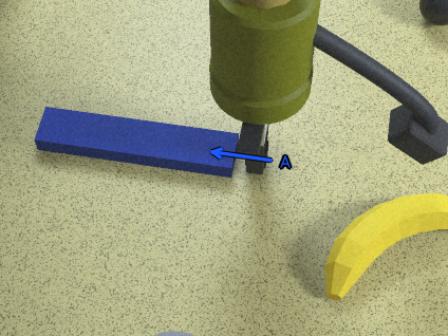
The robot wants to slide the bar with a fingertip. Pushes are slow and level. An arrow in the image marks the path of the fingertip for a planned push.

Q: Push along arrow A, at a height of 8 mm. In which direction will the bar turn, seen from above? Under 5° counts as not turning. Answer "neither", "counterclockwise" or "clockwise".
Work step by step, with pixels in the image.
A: The push goes from [270, 160] to [212, 151].
In the image, it goes mostly left.
The center of mass is at [137, 141].
The push's line passes through the center of mass.
Pushing left, through the center of mass, slides it with almost no turn.
Answer: neither
